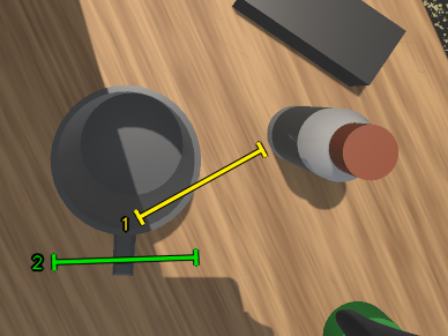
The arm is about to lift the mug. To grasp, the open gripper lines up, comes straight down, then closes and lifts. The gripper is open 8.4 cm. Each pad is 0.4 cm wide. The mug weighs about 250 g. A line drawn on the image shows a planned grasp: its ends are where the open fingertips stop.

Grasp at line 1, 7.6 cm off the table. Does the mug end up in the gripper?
No.
